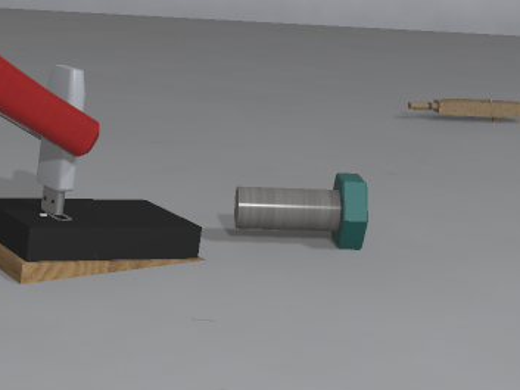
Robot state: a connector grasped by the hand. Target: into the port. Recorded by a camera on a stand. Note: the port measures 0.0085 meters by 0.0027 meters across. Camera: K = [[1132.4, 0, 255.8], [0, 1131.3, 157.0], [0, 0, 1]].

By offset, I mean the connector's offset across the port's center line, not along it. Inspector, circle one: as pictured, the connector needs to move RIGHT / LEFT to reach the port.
Right

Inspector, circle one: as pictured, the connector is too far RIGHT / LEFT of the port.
Left

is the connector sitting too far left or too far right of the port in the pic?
too far left
